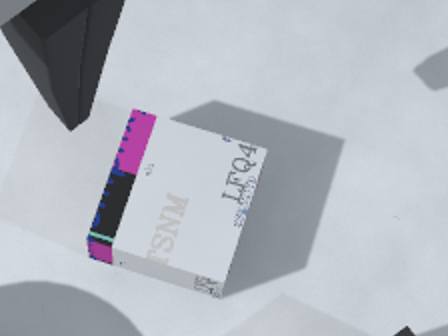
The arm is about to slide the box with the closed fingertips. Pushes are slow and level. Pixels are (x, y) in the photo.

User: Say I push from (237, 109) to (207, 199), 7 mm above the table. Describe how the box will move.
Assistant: It slides, and turns clockwise by about 25° (seen from above).
